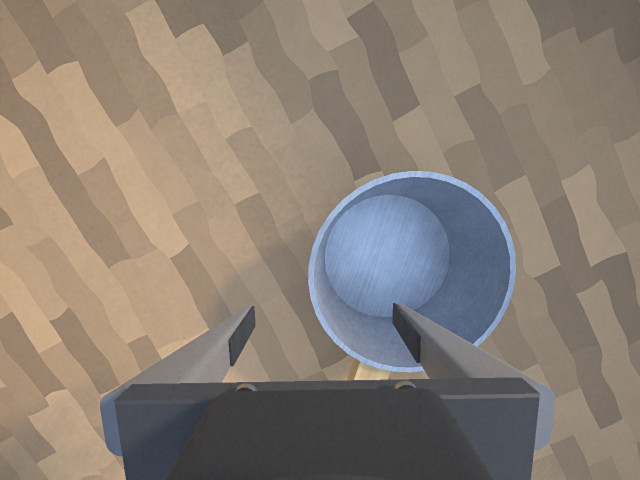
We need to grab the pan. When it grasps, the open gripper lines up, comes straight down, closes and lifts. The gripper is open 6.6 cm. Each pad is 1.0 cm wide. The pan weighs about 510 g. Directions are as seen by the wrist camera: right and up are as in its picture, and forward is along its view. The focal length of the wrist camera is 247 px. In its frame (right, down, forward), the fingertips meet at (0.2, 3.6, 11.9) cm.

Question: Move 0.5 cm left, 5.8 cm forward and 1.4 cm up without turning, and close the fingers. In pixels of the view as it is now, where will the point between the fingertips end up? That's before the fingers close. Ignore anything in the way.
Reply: (315, 270)

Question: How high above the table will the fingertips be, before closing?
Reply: 4.0 cm

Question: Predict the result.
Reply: It's held firmly, and lifts cleanly.

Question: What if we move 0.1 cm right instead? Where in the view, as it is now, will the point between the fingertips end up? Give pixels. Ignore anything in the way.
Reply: (326, 314)

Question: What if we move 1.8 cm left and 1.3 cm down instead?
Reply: (286, 342)

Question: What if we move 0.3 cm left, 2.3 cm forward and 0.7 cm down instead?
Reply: (318, 314)

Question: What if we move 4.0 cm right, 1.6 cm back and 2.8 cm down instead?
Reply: (419, 392)

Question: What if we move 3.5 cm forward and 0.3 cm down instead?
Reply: (322, 302)

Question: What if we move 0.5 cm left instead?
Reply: (313, 314)

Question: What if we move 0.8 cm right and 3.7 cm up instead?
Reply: (339, 236)

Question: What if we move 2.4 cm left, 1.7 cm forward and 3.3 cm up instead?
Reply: (278, 245)
